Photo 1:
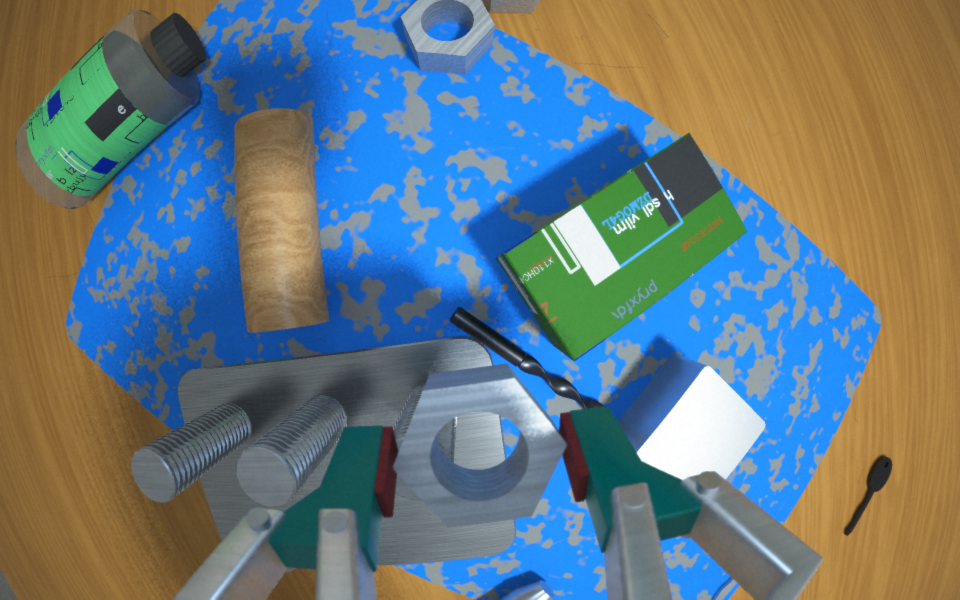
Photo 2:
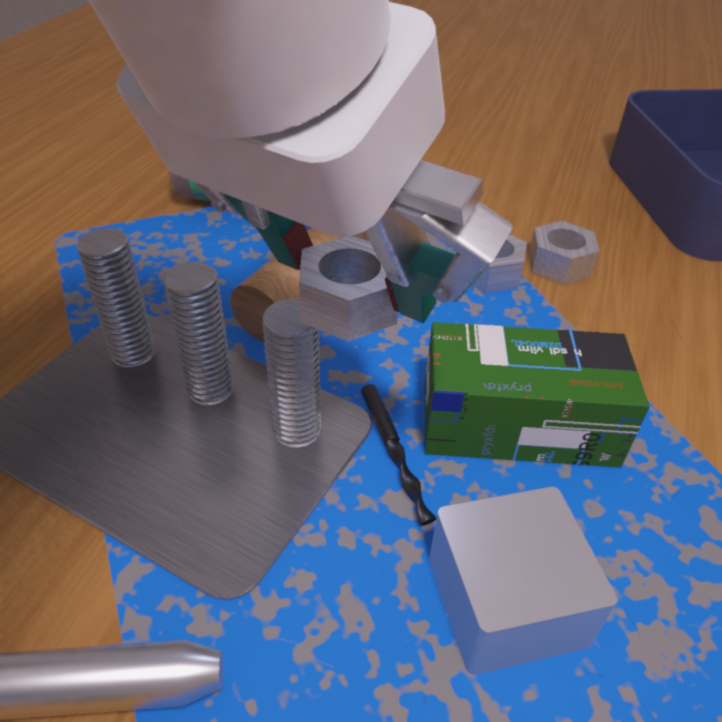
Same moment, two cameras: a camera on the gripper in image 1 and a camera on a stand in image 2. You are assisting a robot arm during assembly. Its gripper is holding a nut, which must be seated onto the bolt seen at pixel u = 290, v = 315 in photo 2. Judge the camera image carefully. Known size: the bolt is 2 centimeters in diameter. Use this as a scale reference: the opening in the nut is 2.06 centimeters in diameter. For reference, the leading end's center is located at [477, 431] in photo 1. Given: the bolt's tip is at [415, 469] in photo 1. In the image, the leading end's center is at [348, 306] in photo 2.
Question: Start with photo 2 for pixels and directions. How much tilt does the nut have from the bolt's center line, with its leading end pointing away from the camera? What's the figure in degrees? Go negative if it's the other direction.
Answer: 0

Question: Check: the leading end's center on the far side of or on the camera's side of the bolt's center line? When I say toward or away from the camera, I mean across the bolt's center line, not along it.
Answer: Camera's side

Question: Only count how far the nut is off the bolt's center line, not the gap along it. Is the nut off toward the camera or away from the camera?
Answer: toward the camera
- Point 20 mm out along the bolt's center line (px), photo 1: [406, 506]
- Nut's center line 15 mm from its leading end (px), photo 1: [479, 454]
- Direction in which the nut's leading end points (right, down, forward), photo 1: [-0.04, -0.04, 1.00]
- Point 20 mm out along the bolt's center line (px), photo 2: [287, 267]
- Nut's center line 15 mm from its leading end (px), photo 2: [349, 270]
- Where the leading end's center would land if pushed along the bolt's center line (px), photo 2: [348, 316]
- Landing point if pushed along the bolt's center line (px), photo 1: [477, 426]
